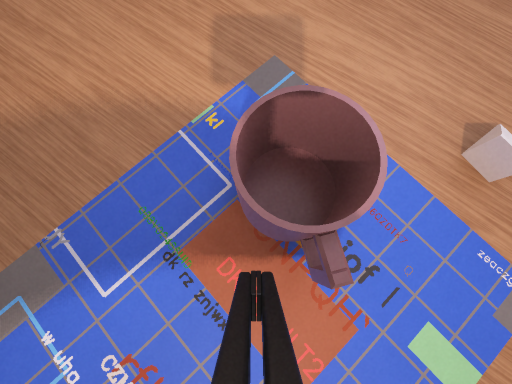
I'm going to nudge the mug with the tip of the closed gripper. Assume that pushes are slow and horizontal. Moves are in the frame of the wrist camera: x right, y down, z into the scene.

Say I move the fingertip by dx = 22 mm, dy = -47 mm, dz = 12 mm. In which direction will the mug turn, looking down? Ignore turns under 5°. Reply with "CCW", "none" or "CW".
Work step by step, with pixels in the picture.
The push goes from [256, 283] to [295, 190].
In the picture, it goes mostly up.
The center of mass is at [297, 187]. Projected to the push's height, it's at [305, 173].
The push's line passes through the center of mass.
Pushing up, through the center of mass, slides it with almost no turn.
Answer: none
